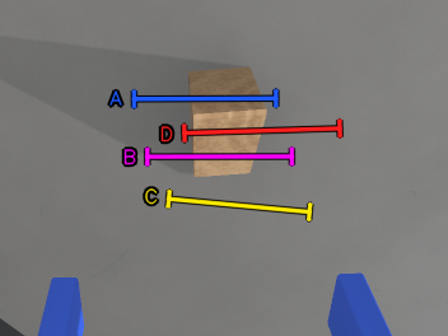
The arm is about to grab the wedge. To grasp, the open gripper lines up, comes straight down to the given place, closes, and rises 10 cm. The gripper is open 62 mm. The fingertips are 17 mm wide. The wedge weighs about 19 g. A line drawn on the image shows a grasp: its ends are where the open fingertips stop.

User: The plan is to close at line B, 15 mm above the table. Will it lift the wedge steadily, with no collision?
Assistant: Yes.
